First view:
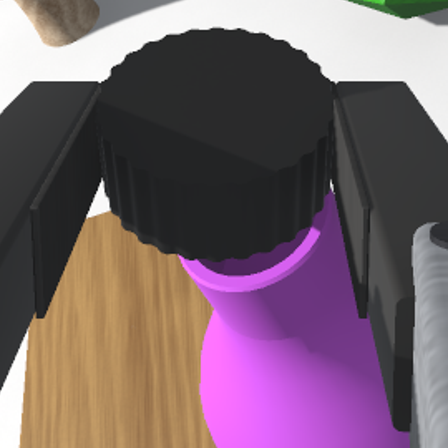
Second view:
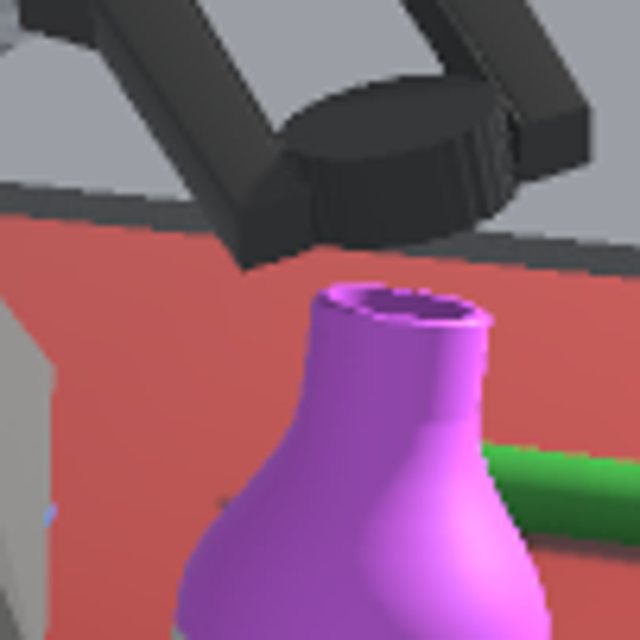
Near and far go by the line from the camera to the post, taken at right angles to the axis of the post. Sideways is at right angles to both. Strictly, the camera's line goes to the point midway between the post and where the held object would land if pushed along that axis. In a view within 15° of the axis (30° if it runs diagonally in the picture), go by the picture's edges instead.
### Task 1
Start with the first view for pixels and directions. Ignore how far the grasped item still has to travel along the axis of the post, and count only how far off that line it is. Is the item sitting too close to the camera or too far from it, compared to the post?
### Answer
Too close
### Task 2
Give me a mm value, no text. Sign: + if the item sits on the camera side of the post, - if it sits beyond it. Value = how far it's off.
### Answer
1.9
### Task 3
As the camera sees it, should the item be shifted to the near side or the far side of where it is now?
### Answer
the far side
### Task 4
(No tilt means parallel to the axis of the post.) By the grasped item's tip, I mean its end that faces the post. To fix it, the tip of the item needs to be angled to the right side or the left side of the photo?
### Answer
It needs to be angled to the right side.
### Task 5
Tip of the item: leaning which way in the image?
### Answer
Left
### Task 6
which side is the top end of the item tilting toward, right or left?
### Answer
right
